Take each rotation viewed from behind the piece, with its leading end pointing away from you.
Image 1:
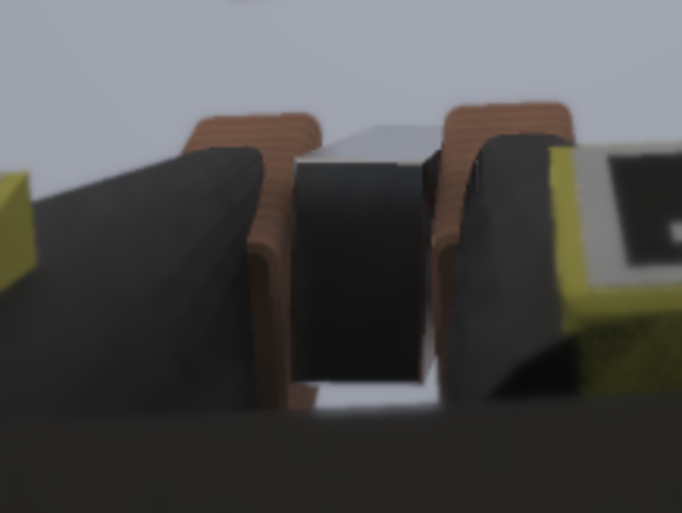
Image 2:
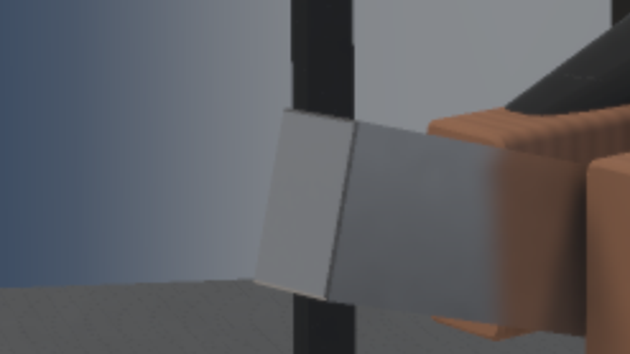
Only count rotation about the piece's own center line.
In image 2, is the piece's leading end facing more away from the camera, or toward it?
toward
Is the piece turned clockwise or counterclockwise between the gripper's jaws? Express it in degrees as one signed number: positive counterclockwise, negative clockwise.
-3
